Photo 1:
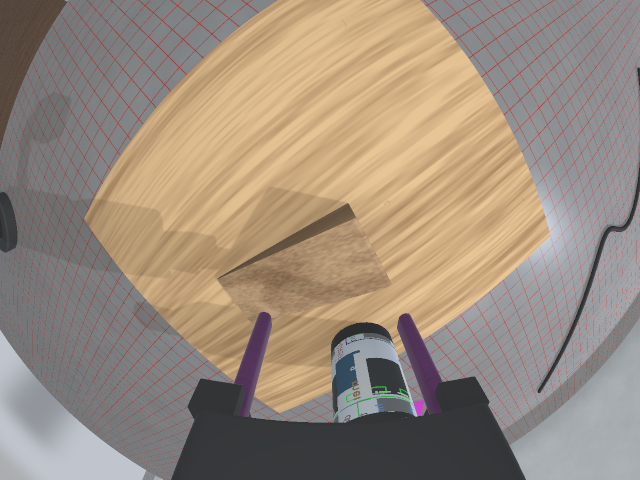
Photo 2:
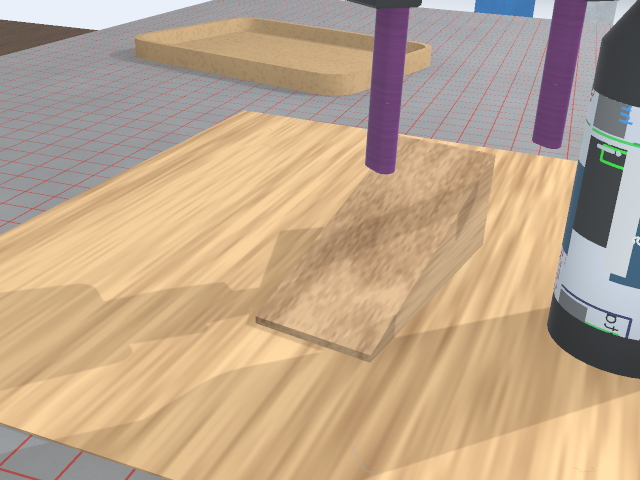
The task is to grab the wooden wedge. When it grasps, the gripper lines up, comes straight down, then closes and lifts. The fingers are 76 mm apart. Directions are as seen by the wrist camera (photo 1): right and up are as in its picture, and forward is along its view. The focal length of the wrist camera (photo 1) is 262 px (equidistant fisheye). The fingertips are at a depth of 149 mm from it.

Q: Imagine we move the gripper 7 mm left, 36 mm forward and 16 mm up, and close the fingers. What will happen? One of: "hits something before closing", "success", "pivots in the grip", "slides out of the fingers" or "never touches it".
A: hits something before closing
